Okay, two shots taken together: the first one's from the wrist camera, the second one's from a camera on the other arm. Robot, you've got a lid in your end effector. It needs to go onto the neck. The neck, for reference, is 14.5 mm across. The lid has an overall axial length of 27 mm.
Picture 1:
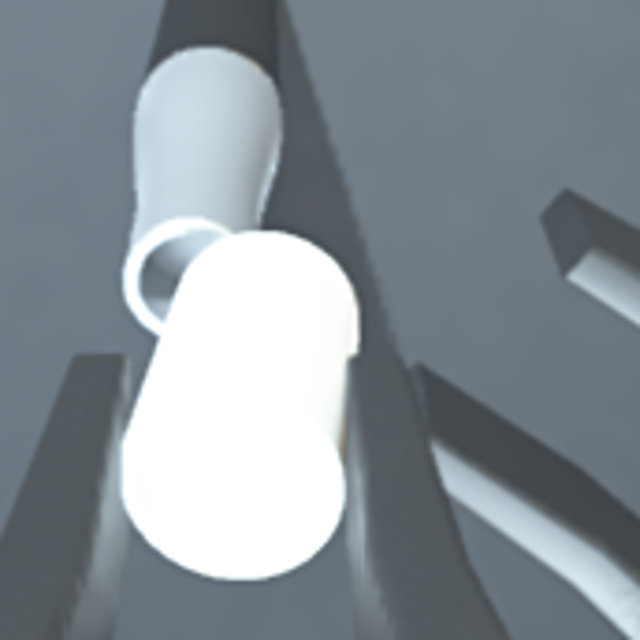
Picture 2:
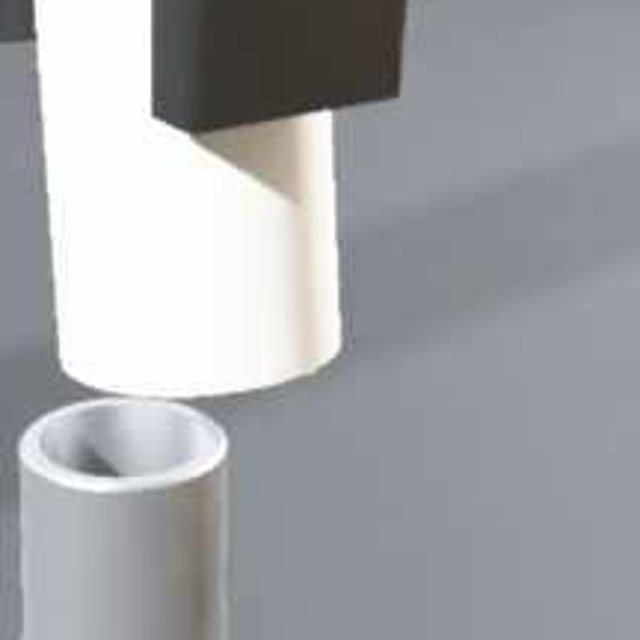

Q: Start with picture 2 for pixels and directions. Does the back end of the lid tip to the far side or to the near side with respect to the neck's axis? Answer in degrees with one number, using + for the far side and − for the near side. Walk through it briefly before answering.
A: If it were straight, the lid would be seen about 67° from end-on
It's seen about 72° from end-on
Its back end leans 72 - 67 = 5° to the far side, so its leading end points to the near side
=> 5
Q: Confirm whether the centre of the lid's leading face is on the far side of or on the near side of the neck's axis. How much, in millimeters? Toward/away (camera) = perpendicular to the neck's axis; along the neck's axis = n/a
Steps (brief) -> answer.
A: Picture 2: leading end at x=201, y=353, neck at x=123, y=439
Picture 1: leading end at x=267, y=315, neck at x=190, y=283
Let g be the gap along the axis, d the offset away from picture 2's camera, and s the offset to the right in picture 2
s ≈ 5.3 mm
In picture 2 it looks 5.5 mm out along the axis: 0.9 g + 0.43 d - 0.01 s = 5.5
In picture 1 it looks 8.0 mm across the axis (right is positive): -0.91 d + 0.4 s = 8.0
Solving: g = 9.3 mm, d = -6.5 mm
=> near side, 6.5 mm
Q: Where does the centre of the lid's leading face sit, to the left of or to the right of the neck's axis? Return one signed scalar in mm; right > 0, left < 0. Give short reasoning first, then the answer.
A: Leading end at x=201, y=353, neck at x=123, y=439
Gap along the axis ≈ 9.3 mm
Pushed straight on, it lands at x=201, y=480
Its miss has a component of 77.4 px right
Scale that way ≈ 14.59 px/mm
Offset = 77.4 / 14.59 = 5.3 mm
=> 5.3
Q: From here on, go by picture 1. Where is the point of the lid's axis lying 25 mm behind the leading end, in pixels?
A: x=233, y=465
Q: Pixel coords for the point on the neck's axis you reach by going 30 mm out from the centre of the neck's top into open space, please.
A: x=172, y=450
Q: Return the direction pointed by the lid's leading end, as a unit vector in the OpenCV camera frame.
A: [0.12, -0.27, 0.95]
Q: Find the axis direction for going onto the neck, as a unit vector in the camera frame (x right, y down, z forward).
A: [0.01, -0.28, 0.96]
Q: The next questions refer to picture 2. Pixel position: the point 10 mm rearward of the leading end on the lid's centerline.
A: x=192, y=206
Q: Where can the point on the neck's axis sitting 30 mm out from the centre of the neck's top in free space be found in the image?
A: x=119, y=24
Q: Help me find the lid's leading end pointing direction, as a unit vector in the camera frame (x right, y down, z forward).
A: [0.05, 0.98, 0.20]
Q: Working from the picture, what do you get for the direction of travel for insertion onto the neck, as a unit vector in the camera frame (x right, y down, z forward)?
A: [-0.02, 0.96, 0.29]
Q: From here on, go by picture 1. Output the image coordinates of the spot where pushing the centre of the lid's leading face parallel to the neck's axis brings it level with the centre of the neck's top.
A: x=267, y=272
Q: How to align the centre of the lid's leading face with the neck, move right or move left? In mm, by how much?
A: left, 8.1 mm
